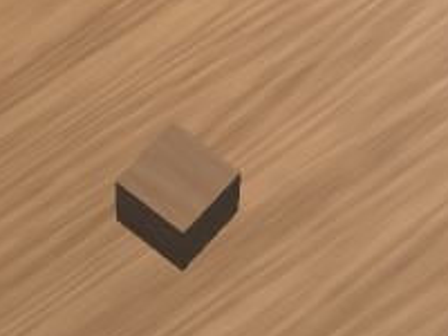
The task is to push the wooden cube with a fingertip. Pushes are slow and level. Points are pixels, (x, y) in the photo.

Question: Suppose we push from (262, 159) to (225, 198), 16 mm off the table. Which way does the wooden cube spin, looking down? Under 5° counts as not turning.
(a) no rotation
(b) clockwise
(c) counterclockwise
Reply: b
